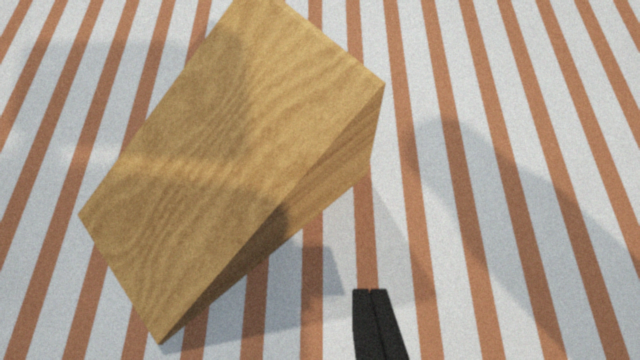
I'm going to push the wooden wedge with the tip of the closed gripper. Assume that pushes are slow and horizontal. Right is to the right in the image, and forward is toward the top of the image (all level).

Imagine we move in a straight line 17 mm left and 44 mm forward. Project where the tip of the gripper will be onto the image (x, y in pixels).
(302, 154)

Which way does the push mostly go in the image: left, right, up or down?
up

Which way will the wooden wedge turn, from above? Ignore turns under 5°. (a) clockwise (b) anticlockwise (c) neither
b

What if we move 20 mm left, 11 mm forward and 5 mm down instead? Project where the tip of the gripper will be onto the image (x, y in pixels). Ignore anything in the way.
(293, 269)

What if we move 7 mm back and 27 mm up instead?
(387, 334)

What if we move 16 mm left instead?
(304, 310)

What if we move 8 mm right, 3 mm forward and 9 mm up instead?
(409, 291)
